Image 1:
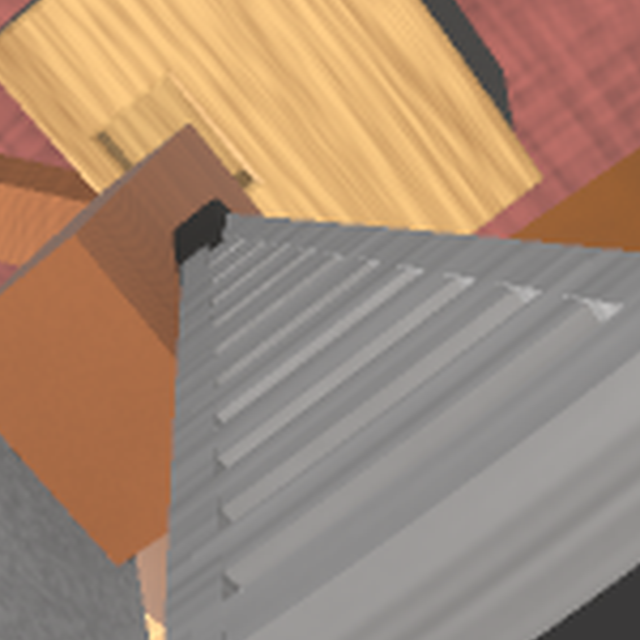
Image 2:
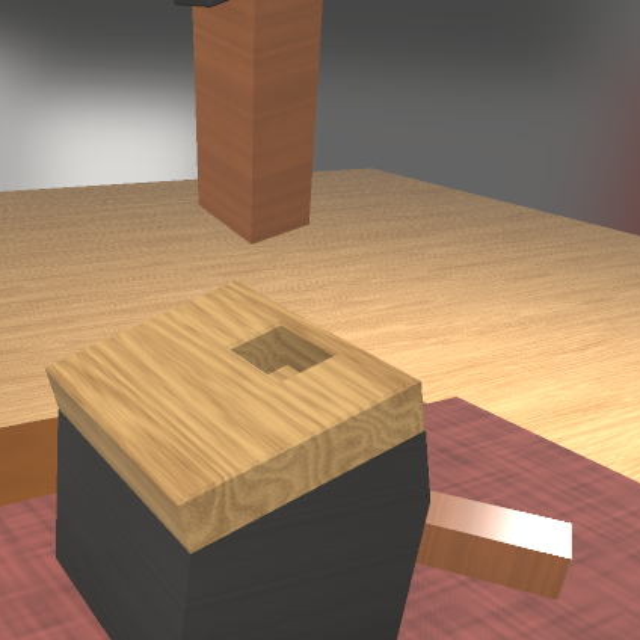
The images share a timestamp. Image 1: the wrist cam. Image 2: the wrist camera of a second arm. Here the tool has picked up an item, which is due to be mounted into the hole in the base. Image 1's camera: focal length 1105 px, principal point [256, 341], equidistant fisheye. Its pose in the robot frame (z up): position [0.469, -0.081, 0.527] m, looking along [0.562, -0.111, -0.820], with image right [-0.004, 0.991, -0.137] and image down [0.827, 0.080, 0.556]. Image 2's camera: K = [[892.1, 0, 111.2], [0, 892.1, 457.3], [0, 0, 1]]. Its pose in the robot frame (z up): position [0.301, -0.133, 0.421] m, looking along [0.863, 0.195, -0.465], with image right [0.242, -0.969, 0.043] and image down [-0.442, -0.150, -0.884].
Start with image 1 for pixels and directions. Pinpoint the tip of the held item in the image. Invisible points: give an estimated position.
[198, 220]
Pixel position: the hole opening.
[176, 159]
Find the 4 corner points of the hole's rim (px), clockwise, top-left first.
[95, 137], [169, 77], [255, 182], [183, 239]
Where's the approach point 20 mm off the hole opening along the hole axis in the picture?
[181, 184]
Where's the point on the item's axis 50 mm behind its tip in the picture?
[153, 302]
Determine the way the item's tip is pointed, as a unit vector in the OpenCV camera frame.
[0.06, -0.31, 0.95]
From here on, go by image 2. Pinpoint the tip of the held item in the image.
[252, 214]
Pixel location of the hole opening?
[280, 349]
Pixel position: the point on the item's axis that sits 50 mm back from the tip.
[254, 23]
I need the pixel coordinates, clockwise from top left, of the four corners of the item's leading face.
[198, 205], [253, 187], [309, 224], [251, 244]
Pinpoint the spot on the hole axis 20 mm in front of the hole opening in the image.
[270, 291]
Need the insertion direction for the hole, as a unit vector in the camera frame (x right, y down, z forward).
[0.25, 0.79, 0.56]
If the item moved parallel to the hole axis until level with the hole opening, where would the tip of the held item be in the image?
[275, 350]
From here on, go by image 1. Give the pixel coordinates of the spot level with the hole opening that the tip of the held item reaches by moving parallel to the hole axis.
[183, 159]
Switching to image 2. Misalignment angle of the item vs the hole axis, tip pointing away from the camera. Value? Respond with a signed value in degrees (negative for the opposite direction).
6
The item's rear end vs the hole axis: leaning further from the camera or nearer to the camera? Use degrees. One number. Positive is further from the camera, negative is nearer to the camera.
-6
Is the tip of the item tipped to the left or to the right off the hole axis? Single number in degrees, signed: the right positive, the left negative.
-10
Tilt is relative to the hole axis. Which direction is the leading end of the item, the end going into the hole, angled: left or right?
left
